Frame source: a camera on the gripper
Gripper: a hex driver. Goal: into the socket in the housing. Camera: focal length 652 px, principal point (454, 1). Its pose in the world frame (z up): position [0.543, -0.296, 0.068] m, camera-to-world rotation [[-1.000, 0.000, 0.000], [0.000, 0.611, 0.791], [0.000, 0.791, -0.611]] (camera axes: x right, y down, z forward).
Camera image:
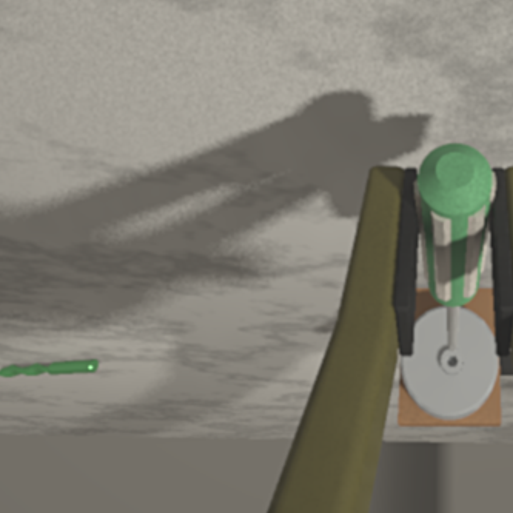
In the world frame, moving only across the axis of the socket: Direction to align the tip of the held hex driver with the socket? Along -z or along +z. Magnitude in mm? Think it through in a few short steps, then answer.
Move right ≈ -0.1 mm, along [-1.00, 0.00, 0.00]
Move toward the bottom of the picture ≈ 0.0 mm, along [0.00, 0.00, 1.00]
z: -0.1 × 0.0 + 0.0 × 1.0 = 0.0 mm
Final answer: 0.0 mm
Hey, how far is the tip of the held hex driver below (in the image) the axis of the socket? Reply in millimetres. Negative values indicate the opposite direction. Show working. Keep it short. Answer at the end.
Tip at (452, 346), socket at (452, 360)
Gap along the axis ≈ 26.4 mm
Pushed straight in, it lands at (452, 360)
Its miss has a component of 0.0 px toward the top of the picture
Scale that way ≈ 3.2 px/mm
Offset = 0.0 / 3.2 = 0.0 mm
Final answer: 0.0
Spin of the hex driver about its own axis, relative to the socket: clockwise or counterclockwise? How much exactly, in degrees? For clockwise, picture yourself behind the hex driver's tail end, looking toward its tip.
Hard to tell from this view: somewhere between 9° clockwise and 31° counterclockwise. A closer look or another angle would help.
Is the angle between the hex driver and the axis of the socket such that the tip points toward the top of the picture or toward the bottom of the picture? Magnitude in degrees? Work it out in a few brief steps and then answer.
Tip at (452, 346)
50 mm back along its center line: (452, 309)
If it were straight, that would be at (451, 309)
The difference has a component of 0.0 px toward the bottom of the picture
At about 4.16 px/mm, that's 0.0 / 4.16 = 0.0 mm
Its tail end leans asin(0.0 / 50) = 0° that way
Final answer: 0°
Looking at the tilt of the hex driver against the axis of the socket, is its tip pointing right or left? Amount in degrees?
0°
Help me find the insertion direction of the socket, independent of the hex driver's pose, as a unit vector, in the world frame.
[0.00, 1.00, 0.00]
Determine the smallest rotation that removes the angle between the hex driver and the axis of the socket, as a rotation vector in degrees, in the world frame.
[0, 0, 0]
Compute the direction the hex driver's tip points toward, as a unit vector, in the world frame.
[0.01, 1.00, 0.00]
